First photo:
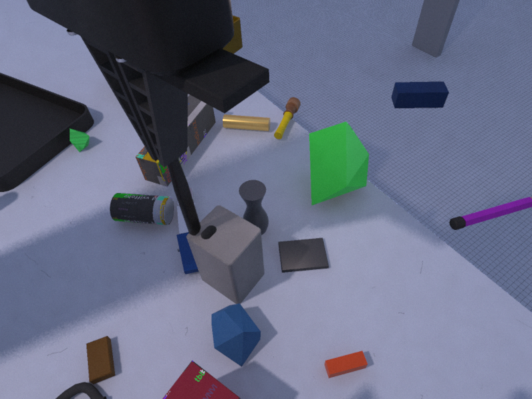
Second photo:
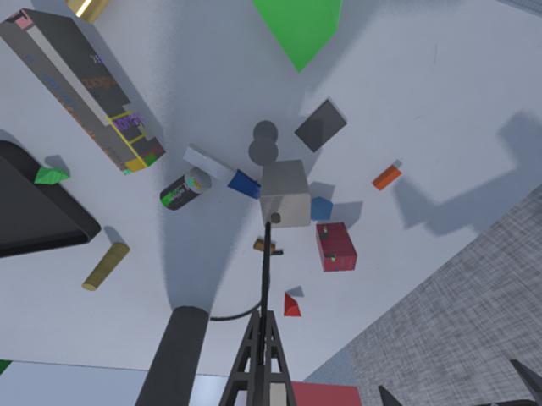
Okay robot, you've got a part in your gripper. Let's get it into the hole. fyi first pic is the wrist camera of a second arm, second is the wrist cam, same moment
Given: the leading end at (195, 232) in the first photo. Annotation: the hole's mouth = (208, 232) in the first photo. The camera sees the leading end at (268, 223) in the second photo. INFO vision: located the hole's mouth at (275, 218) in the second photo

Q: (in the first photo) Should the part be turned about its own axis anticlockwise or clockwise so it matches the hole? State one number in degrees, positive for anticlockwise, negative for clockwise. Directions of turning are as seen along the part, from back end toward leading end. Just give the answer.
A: 5

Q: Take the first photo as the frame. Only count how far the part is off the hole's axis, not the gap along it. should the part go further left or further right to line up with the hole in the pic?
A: further right

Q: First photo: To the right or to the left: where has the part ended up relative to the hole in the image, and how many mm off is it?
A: To the left, 9 mm

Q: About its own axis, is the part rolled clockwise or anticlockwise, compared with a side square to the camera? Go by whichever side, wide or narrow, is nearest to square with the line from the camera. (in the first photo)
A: Anticlockwise
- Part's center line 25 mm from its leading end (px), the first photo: (188, 210)
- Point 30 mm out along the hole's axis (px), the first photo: (201, 205)
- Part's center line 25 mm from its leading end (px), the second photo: (267, 246)
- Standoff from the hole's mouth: 0 mm
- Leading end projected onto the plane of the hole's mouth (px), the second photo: (268, 223)
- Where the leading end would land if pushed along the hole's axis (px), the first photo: (195, 232)
